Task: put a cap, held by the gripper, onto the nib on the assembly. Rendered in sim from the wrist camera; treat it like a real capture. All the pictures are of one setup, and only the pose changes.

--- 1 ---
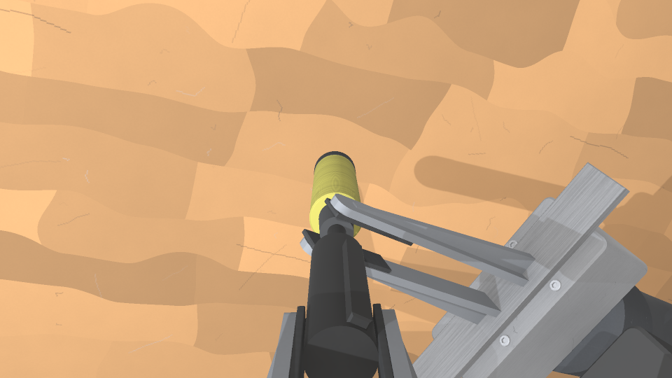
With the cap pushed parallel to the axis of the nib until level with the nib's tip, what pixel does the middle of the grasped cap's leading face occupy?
(337, 243)
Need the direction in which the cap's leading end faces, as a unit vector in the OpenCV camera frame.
[-0.01, -0.27, 0.96]

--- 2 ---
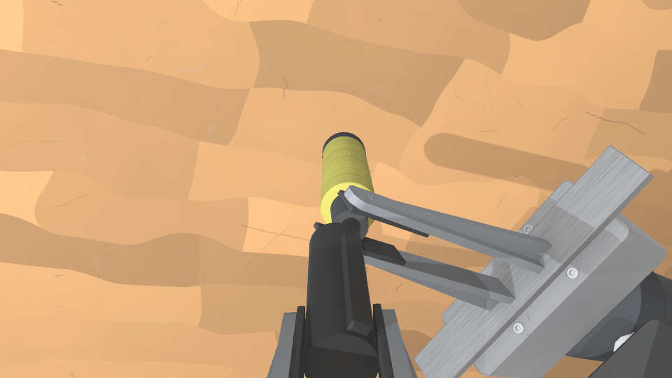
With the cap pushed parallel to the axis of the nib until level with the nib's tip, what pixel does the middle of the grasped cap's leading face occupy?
(335, 243)
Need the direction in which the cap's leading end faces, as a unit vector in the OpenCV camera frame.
[-0.02, -0.36, 0.93]

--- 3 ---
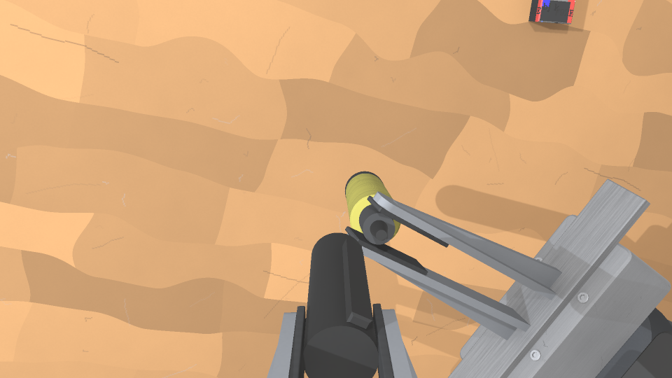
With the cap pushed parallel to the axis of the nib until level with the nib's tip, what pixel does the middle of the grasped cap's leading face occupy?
(336, 240)
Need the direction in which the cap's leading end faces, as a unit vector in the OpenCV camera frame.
[-0.01, -0.27, 0.96]

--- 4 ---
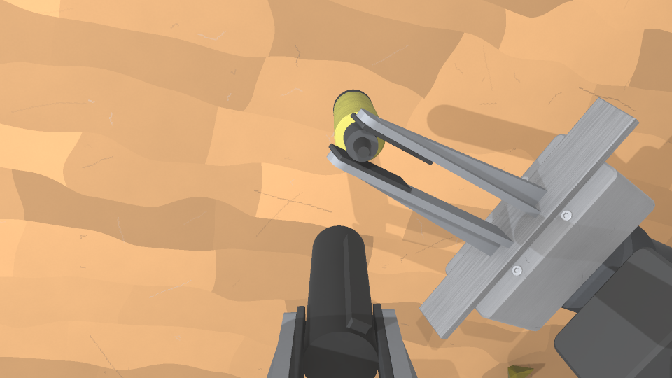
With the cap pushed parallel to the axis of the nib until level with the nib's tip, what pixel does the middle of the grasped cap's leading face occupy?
(337, 217)
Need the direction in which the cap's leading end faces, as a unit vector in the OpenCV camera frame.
[0.00, -0.33, 0.94]
